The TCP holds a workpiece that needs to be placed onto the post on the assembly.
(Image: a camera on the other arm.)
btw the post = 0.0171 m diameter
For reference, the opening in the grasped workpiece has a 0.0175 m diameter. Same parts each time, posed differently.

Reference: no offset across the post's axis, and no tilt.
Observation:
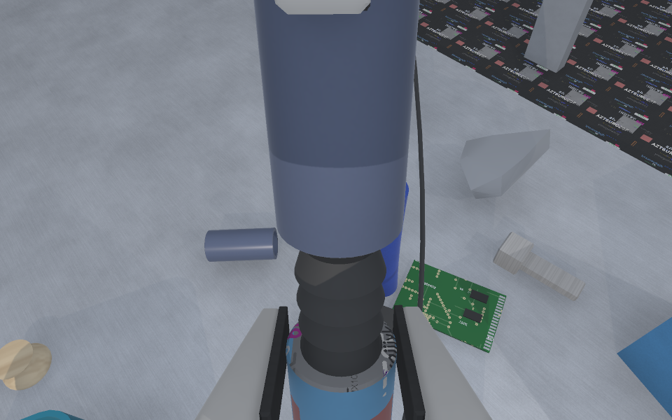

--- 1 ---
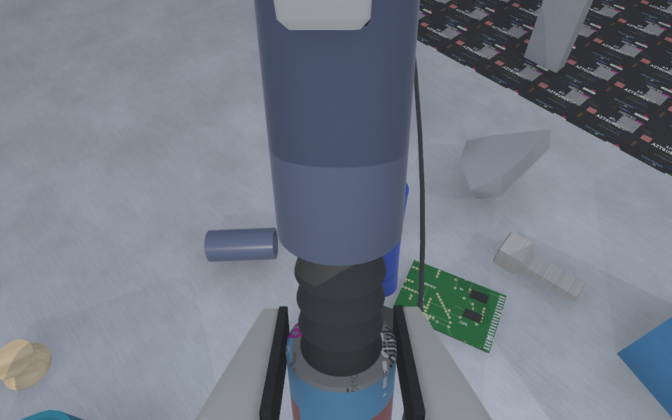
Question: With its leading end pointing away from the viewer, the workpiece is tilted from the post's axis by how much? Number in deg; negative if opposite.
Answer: 0
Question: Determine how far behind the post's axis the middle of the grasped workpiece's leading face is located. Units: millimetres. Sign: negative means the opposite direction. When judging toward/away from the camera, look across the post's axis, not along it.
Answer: 0.0
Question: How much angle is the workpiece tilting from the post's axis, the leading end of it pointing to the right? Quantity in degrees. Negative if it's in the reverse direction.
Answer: 0
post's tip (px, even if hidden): [339, 241]
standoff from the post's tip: 2.7 mm

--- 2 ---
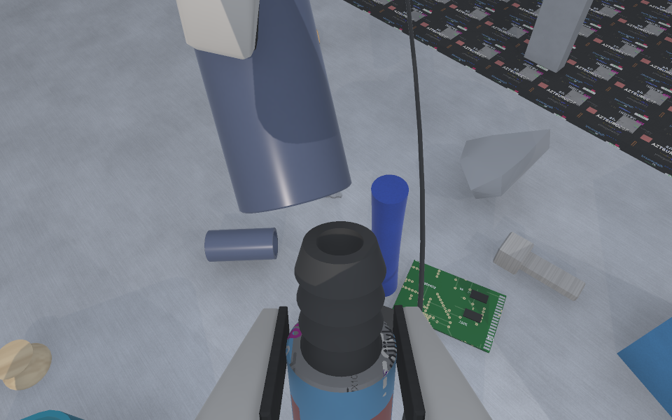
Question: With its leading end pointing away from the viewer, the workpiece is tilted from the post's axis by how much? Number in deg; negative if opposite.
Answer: -21
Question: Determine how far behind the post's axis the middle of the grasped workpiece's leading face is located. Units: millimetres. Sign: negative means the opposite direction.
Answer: 8.8
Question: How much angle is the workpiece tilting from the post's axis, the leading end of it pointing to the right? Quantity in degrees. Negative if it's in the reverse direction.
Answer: 11
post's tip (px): [339, 241]
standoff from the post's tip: 4.4 mm

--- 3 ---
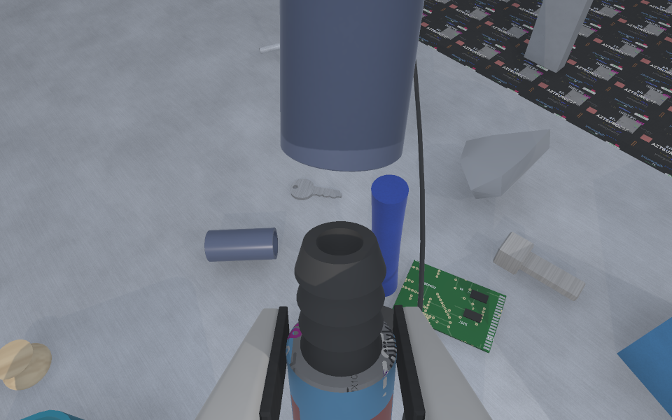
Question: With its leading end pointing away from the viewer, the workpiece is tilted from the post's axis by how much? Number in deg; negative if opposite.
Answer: -1
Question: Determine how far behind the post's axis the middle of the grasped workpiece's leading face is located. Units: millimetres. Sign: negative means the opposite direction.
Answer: 8.8
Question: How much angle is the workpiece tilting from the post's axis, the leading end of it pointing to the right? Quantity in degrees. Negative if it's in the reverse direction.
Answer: -4
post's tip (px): [339, 241]
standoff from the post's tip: 14.3 mm

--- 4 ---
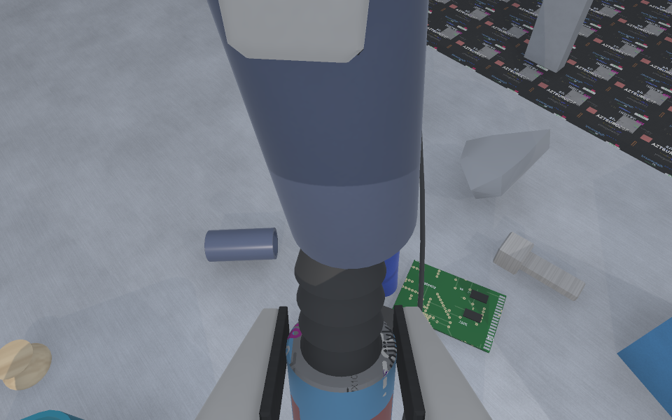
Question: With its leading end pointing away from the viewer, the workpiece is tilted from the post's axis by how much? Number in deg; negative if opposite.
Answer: 23
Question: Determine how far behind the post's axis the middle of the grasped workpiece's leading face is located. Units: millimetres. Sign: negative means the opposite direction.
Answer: -0.4
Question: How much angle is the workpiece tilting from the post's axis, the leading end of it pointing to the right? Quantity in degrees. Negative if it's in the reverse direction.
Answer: 6
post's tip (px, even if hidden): [339, 241]
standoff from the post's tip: 6.0 mm

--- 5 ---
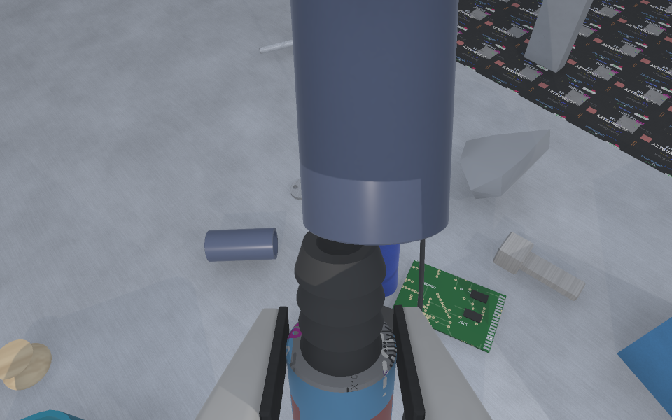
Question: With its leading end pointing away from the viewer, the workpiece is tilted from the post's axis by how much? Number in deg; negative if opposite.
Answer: -14
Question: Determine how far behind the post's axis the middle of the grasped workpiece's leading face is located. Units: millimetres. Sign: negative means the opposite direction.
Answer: -7.7
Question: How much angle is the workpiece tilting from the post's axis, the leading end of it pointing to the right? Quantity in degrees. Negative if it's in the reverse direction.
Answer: 2
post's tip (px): [339, 241]
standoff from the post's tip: 9.5 mm
